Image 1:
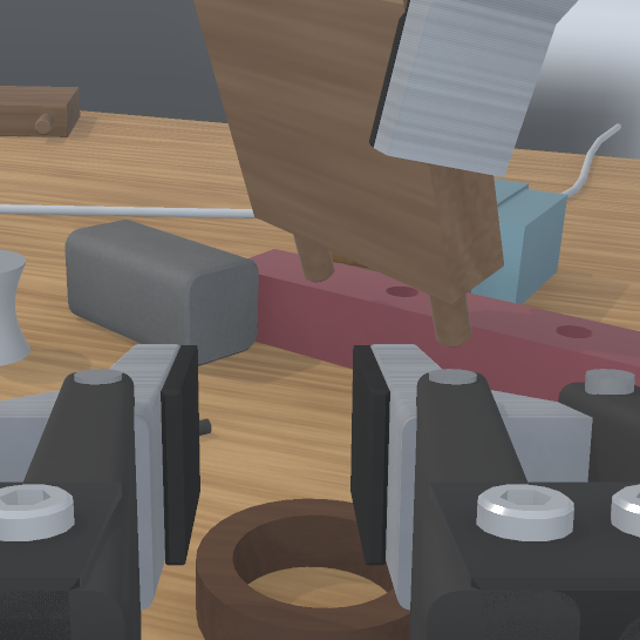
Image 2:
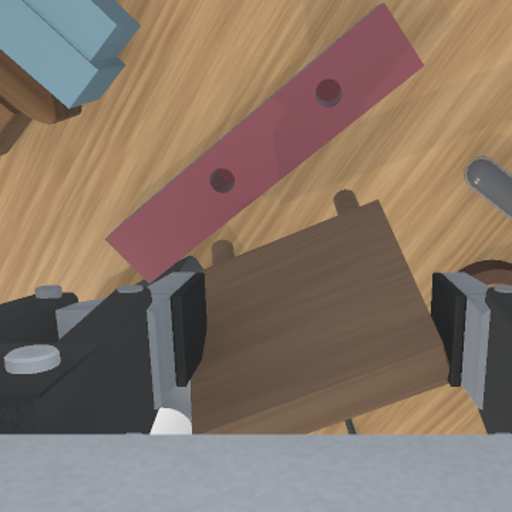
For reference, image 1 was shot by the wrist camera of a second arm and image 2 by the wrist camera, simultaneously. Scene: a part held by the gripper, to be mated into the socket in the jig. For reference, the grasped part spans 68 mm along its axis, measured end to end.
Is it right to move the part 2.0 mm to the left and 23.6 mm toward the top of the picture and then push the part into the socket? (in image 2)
Not yet. Tilt the part's rear end 10 degrees to the left and 18 degrees toward the top of the picture, pivoting on its leading end. Roll it 17 degrees anticlockwise, as seen from its rear end. Then make that move, and slide it straight in.
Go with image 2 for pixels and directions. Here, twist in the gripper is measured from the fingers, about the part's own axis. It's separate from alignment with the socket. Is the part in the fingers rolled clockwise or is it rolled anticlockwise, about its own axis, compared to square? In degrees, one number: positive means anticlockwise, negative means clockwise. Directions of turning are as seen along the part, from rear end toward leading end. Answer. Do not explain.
19
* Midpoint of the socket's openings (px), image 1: (484, 310)
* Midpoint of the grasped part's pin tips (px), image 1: (382, 304)
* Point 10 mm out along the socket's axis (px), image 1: (489, 264)
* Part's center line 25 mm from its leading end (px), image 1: (360, 194)
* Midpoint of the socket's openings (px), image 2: (273, 138)
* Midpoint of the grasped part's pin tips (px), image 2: (282, 223)
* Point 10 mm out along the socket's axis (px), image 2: (271, 144)
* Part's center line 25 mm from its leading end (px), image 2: (295, 278)
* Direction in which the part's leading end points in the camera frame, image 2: [-0.18, -0.70, 0.69]
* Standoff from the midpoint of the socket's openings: 3.8 mm
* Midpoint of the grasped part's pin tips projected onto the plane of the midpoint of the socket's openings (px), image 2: (283, 219)
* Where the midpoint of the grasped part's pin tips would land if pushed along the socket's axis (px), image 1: (381, 322)
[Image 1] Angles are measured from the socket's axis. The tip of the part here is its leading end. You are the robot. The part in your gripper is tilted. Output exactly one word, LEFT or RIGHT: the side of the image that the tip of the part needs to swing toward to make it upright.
LEFT
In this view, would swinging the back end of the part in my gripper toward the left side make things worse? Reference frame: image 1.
Yes
